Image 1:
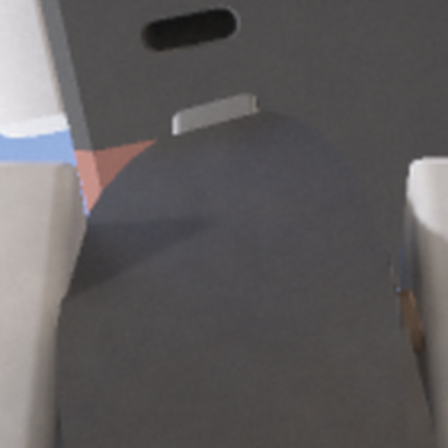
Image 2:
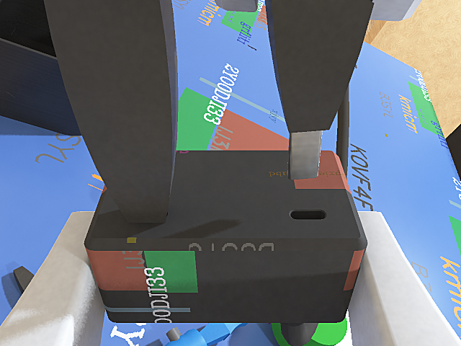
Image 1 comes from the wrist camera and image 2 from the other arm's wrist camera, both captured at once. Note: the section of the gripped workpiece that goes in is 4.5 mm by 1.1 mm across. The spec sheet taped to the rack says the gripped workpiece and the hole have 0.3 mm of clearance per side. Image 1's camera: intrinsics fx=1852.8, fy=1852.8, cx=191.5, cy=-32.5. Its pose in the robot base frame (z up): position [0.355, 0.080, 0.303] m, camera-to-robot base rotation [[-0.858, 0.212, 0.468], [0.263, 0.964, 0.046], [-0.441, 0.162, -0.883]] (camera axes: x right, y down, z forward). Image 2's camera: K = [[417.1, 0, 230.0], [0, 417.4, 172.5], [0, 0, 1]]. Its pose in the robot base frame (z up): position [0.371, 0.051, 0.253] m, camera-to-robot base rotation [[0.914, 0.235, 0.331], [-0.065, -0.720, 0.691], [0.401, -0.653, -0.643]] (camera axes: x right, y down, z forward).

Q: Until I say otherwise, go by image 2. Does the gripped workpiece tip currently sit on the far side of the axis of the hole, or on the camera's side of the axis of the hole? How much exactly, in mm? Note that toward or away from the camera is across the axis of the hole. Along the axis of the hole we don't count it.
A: 3 mm to the far side
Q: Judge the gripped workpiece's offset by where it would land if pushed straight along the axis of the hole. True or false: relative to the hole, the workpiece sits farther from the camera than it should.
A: True
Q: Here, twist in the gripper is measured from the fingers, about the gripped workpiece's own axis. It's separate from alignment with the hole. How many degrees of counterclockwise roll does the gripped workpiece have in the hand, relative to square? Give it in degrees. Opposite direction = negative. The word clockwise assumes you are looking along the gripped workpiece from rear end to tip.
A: 14
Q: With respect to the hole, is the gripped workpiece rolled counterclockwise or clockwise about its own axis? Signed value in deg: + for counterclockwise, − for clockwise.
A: 3
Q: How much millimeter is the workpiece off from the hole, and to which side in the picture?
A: 2 mm to the left
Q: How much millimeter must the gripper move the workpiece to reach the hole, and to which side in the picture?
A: 2 mm to the right
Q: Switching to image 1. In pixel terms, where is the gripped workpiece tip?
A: (215, 111)
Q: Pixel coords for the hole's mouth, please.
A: (190, 30)
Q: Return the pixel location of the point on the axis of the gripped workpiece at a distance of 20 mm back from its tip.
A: (230, 231)
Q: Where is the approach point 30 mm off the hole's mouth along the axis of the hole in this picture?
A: (164, 202)
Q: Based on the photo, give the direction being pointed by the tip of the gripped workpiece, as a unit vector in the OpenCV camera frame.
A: [-0.02, -0.18, 0.98]
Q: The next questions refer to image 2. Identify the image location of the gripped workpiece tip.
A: (302, 176)
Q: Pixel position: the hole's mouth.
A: (307, 214)
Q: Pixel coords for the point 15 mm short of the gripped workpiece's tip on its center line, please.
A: (309, 83)
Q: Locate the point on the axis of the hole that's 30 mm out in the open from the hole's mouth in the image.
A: (342, 1)
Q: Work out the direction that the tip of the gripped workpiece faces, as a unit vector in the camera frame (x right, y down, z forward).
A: [0.05, 0.78, 0.63]
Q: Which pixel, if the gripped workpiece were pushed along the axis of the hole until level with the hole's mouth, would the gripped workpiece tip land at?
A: (299, 197)
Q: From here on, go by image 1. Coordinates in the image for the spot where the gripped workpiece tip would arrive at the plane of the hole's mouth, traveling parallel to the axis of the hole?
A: (217, 91)
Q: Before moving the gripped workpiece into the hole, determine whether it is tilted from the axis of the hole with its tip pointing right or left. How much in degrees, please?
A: 3 degrees left
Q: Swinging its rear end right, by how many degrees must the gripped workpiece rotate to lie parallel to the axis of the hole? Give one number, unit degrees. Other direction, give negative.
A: -3
